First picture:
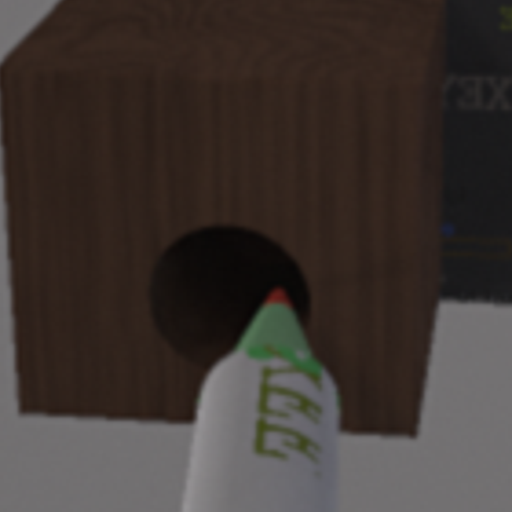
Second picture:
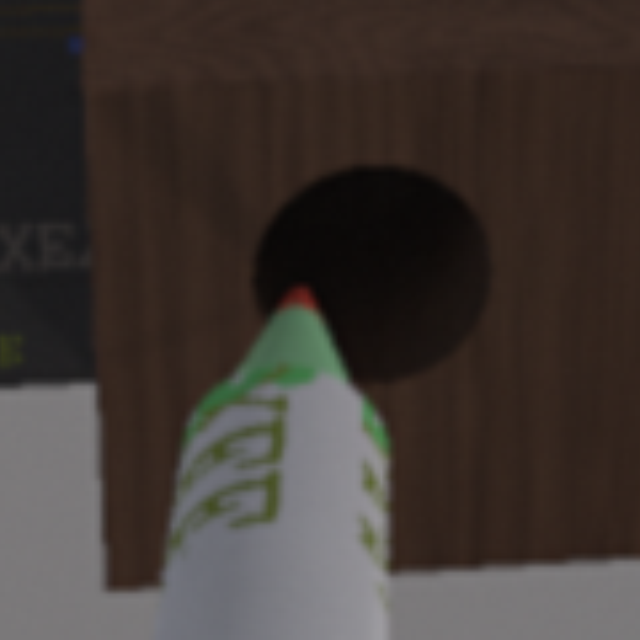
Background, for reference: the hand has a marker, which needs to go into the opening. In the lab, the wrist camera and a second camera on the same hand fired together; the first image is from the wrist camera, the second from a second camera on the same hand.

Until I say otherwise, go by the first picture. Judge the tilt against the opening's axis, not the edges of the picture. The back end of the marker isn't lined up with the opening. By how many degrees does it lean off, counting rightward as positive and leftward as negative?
+6°

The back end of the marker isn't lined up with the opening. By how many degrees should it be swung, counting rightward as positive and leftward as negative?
-6°

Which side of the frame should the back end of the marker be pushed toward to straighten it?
Left

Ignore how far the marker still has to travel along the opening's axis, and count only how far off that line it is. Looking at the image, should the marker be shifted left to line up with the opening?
Yes

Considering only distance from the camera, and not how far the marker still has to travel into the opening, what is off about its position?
It is too close to the camera
